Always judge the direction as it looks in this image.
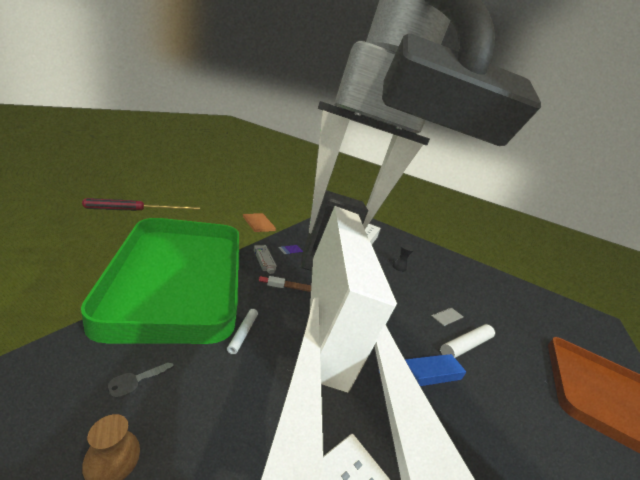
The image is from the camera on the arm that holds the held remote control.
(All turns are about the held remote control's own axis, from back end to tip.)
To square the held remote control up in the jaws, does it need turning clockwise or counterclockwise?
Counterclockwise
